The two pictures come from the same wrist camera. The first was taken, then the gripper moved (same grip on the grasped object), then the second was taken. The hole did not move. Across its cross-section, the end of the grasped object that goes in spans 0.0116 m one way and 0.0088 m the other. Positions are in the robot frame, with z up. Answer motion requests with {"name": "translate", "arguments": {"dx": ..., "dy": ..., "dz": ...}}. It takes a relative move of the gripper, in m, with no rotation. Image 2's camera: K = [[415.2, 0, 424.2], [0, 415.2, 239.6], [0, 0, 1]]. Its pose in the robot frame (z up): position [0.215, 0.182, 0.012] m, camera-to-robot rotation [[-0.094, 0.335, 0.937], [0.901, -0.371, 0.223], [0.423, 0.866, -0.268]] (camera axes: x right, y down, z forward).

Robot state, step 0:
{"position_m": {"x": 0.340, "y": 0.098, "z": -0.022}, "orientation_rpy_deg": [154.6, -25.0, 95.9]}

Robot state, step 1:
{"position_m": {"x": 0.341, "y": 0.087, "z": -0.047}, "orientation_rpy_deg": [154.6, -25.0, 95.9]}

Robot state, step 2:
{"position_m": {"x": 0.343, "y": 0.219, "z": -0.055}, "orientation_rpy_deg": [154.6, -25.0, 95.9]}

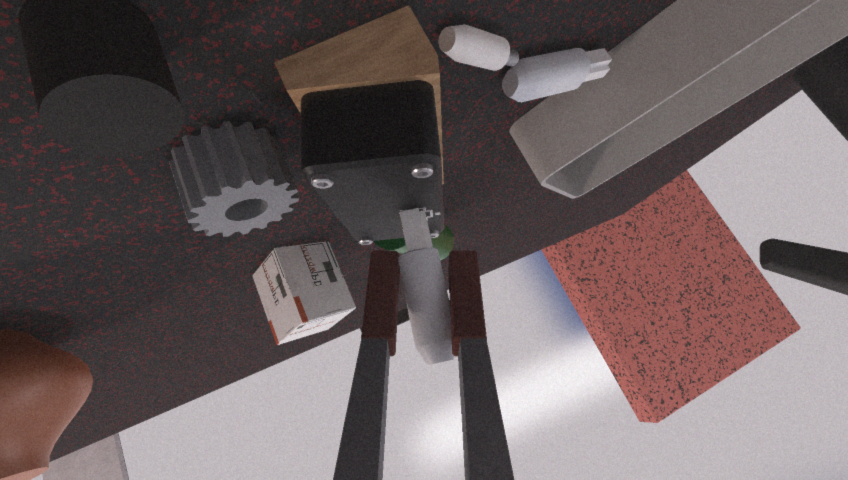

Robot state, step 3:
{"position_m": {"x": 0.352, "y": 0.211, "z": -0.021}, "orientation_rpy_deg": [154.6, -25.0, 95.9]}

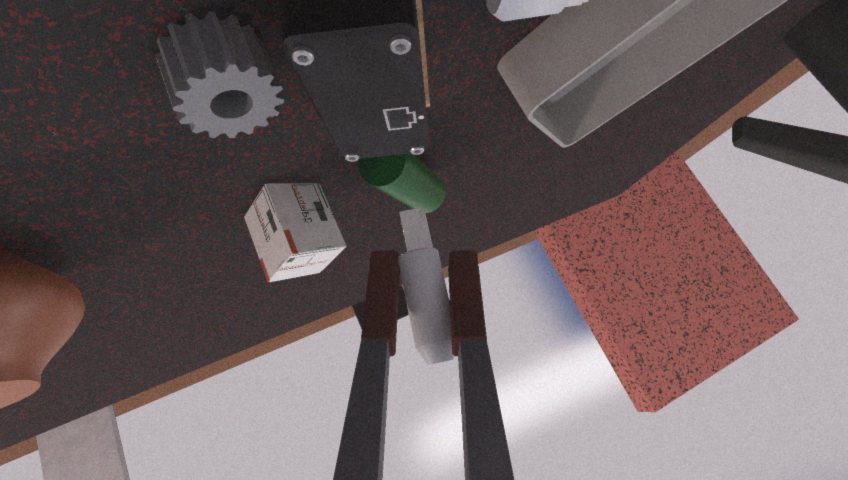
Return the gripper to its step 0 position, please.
{"name": "translate", "arguments": {"dx": -0.012, "dy": -0.113, "dz": -0.001}}

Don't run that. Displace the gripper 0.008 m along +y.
{"name": "translate", "arguments": {"dx": 0.000, "dy": 0.008, "dz": 0.000}}

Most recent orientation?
[154.6, -25.0, 95.9]
